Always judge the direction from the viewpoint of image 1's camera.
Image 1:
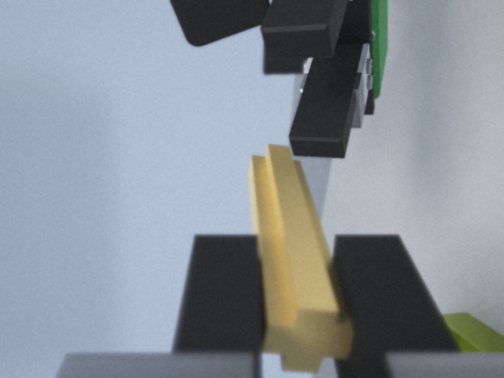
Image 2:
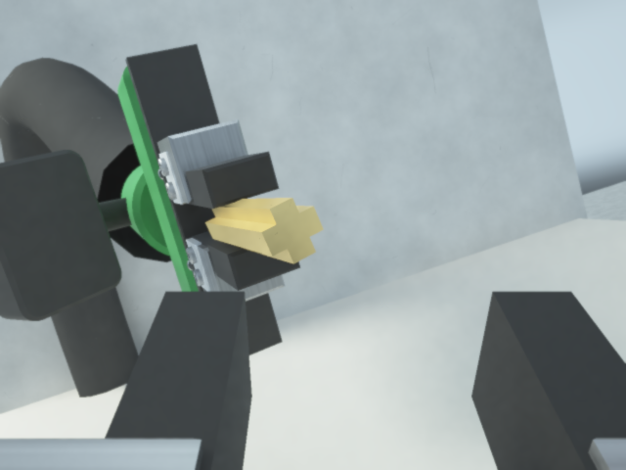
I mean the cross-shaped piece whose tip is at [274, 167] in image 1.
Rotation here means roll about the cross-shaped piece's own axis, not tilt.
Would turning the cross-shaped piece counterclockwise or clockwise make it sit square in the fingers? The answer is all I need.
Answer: Counterclockwise

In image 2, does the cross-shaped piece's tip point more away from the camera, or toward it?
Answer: Toward
